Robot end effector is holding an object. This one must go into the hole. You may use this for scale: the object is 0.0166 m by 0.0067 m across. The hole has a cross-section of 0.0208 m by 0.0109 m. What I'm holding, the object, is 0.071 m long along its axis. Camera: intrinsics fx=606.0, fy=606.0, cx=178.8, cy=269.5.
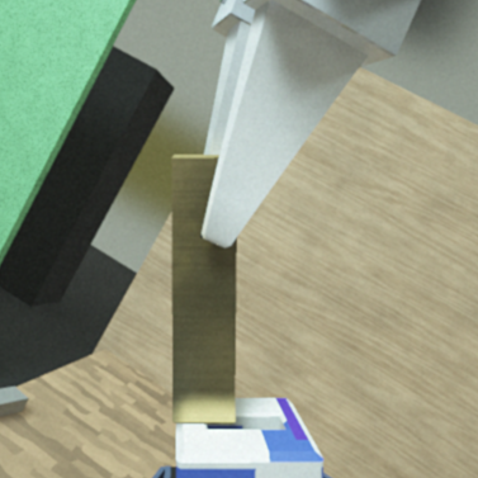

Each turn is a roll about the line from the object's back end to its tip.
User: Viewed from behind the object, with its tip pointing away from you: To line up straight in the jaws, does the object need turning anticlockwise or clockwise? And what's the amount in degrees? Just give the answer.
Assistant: Anticlockwise, 15 degrees

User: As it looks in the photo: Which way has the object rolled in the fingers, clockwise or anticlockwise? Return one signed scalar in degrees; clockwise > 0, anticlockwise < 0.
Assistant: 15

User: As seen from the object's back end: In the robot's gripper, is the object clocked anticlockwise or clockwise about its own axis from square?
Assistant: Clockwise

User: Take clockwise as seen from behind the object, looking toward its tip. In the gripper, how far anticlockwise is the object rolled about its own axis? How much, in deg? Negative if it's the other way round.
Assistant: -15
